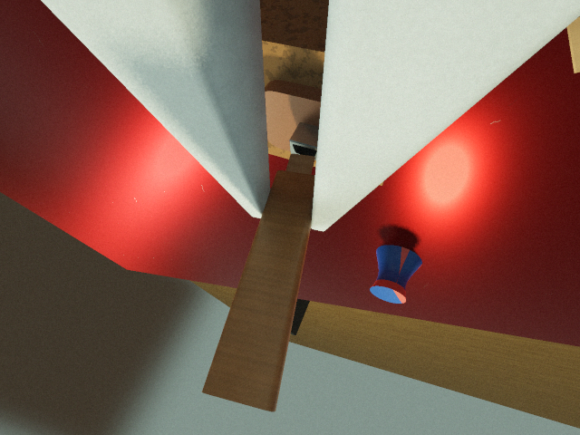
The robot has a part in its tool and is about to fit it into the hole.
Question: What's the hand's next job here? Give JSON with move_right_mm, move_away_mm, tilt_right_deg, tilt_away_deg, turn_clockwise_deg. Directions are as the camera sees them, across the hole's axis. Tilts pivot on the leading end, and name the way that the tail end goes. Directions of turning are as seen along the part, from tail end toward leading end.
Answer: {"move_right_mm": -0.7, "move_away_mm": -1.7, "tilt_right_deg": -11, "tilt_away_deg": 0, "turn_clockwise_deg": -1}
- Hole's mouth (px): (304, 151)
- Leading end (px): (303, 158)
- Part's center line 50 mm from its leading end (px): (267, 294)
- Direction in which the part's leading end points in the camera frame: [0.23, -0.87, 0.43]
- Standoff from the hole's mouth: 2 mm
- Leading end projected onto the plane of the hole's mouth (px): (304, 154)
